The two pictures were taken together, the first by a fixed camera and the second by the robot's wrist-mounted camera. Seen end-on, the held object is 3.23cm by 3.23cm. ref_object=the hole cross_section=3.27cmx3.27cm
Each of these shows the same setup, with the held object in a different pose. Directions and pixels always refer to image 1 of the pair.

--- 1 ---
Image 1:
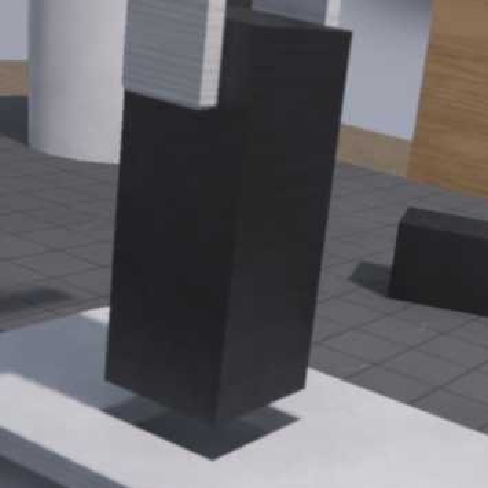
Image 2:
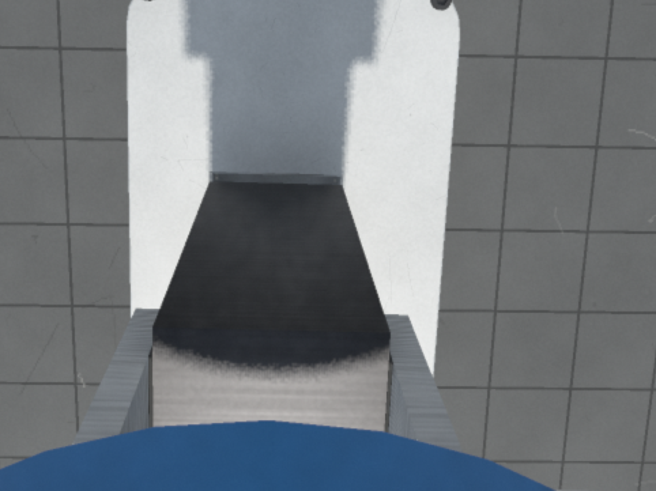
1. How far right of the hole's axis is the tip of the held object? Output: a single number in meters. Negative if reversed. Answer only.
0.000
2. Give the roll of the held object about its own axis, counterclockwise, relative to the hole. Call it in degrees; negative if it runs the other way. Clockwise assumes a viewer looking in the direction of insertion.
0.0
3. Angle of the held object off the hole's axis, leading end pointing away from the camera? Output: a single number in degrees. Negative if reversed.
0.0
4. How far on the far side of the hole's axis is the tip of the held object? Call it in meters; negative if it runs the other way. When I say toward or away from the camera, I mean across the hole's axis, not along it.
0.000

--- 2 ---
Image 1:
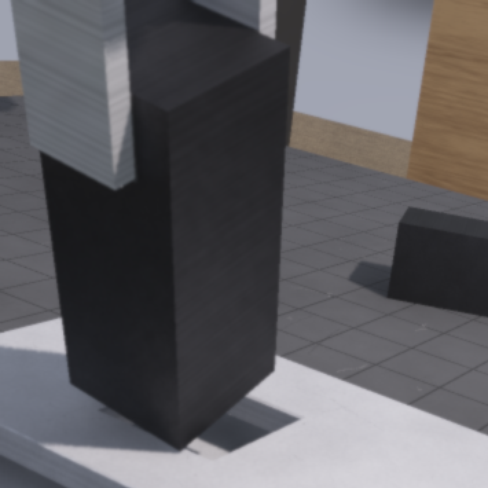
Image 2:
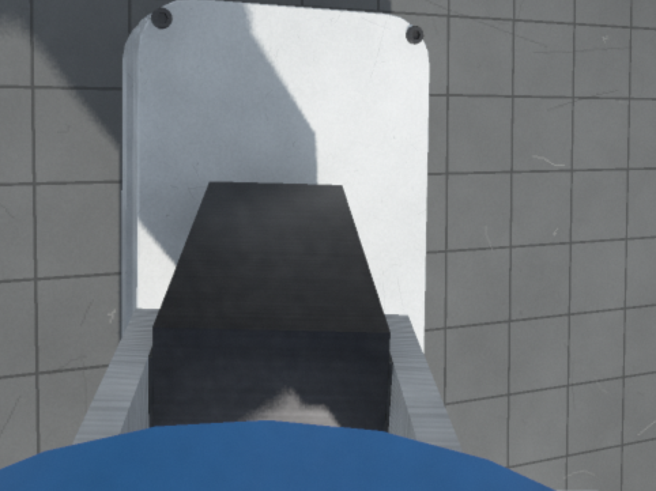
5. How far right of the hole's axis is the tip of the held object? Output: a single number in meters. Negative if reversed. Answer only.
-0.007
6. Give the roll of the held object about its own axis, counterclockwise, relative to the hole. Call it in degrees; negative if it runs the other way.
0.8
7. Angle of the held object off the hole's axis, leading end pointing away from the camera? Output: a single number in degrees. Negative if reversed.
22.1
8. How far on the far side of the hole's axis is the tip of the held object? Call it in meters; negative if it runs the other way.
0.000

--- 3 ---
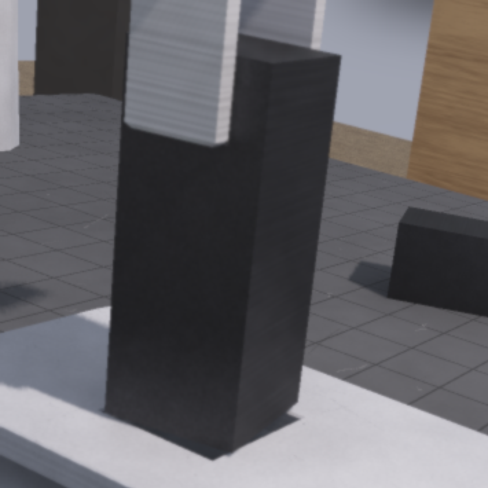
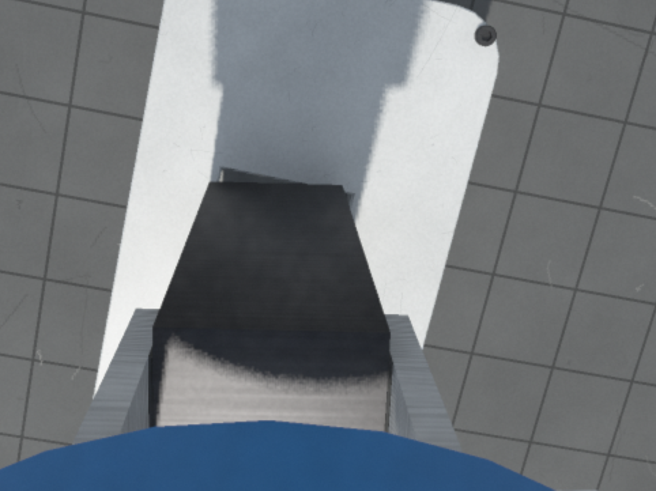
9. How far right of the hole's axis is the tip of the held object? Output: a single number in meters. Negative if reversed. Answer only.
0.000
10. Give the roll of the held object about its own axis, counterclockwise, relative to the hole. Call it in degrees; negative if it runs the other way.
10.5
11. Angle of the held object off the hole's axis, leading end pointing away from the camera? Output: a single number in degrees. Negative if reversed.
1.4
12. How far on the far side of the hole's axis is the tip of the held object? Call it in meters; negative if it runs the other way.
0.000
